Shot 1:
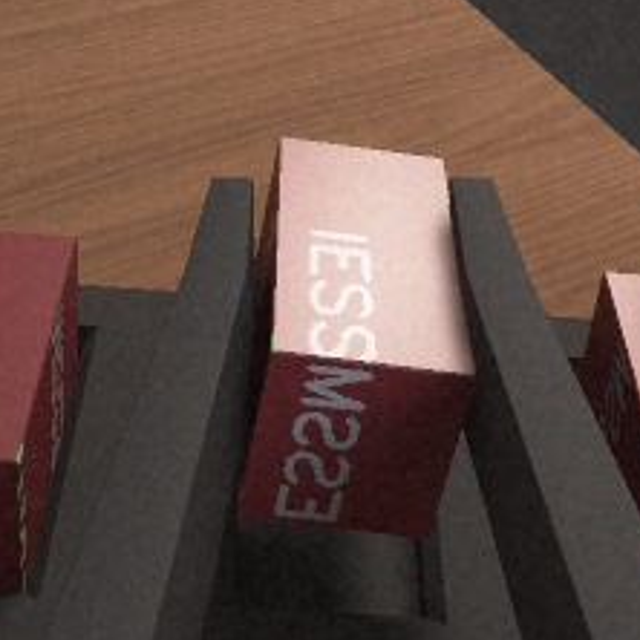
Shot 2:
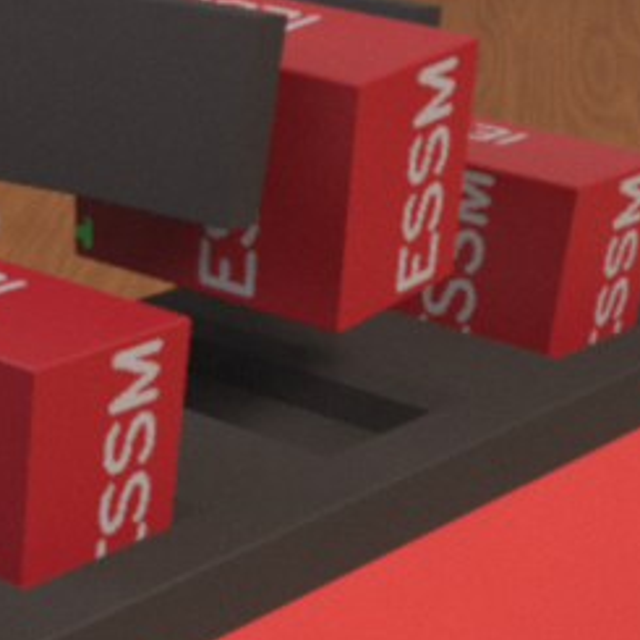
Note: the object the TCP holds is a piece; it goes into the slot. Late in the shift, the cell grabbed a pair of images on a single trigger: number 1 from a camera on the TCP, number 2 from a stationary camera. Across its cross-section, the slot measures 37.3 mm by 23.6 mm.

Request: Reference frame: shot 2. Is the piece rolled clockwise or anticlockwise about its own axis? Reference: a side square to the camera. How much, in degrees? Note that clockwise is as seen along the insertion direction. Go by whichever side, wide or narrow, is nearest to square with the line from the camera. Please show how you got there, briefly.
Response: Across its lower end, its midline runs from [135, 229] to [396, 304]
Square to the camera, that would run from [100, 260] to [422, 271]
So it's rolled about 35° clockwise
Answer: clockwise, 35°
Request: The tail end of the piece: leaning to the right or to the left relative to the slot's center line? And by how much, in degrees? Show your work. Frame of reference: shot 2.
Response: Lower end at [260, 265]
10 mm back along its center line: [265, 178]
If it were straight, that would be at [270, 177]
The difference has a component of 4.1 px to the left
At about 9.1 px/mm, that's 4.1 / 9.1 = 0.5 mm
Its tail end leans asin(0.5 / 10) = 3° that way, so its lower end points to the right
Answer: left, 3°
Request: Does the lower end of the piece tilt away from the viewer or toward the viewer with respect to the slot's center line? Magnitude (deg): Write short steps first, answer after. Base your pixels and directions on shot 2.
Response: If it were straight, the piece would be seen about 74° from end-on
It's seen about 69° from end-on
Its tail end leans 74 - 69 = 5° toward the viewer, so its lower end points away from the viewer
Answer: away, 5°
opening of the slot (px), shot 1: [330, 463]
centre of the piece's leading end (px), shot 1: [330, 399]
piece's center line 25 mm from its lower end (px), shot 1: [366, 251]
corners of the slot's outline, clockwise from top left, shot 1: [250, 347], [409, 357], [429, 607], [232, 595]
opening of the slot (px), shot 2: [247, 377]
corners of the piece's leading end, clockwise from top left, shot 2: [74, 255], [193, 205], [451, 275], [337, 335]
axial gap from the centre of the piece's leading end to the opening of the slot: 12.7 mm
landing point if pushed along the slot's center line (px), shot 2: [247, 373]
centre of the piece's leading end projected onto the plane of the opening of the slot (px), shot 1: [322, 468]
